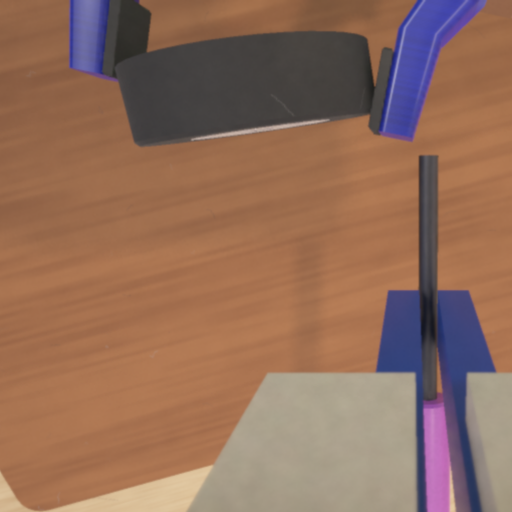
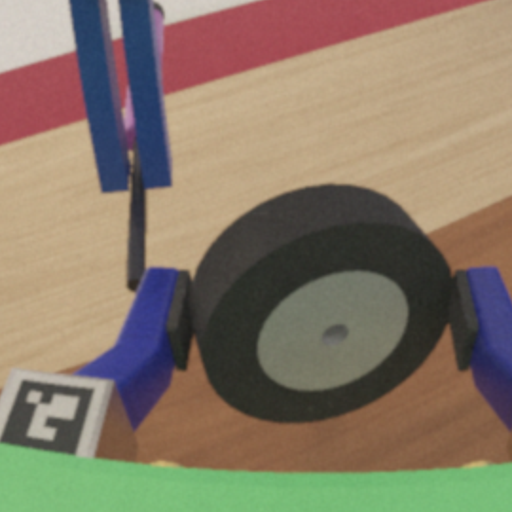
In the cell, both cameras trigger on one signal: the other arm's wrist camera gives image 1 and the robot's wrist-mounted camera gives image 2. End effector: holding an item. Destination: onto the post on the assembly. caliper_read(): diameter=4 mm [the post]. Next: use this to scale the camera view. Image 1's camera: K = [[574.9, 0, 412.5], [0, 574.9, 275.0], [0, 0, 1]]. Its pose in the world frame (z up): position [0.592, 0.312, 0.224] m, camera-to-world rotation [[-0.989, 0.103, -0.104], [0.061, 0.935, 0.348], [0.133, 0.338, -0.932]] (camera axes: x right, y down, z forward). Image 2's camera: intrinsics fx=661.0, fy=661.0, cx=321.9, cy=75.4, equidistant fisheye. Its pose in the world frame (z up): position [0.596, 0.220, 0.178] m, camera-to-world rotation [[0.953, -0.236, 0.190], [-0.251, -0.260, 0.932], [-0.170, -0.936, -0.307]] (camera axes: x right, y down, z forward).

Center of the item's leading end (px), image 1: x=262, y=129
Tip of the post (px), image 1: x=428, y=155
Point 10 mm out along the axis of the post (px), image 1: x=428, y=104
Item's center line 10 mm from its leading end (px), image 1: x=251, y=77
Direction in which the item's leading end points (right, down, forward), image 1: [0.14, 0.96, 0.25]
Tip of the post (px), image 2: x=135, y=285
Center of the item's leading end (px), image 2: x=310, y=288
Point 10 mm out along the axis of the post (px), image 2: x=135, y=324
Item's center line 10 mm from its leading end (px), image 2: x=327, y=321
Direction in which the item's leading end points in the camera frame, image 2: [-0.33, -0.34, 0.88]
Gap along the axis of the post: 5 mm
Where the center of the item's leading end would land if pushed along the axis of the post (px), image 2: x=305, y=269
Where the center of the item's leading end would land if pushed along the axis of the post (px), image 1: x=262, y=156
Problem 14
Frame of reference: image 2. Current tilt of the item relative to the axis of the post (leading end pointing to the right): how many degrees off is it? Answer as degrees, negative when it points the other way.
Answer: -8
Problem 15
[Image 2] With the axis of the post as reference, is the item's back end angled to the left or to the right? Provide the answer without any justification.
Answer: Right
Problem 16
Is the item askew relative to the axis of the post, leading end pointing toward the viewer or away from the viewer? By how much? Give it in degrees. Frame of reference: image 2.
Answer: Away, 8°
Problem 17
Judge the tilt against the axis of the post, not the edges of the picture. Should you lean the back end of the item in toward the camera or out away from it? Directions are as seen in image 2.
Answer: away
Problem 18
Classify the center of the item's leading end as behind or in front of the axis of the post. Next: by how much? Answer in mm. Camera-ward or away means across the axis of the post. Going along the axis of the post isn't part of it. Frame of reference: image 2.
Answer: 0 mm
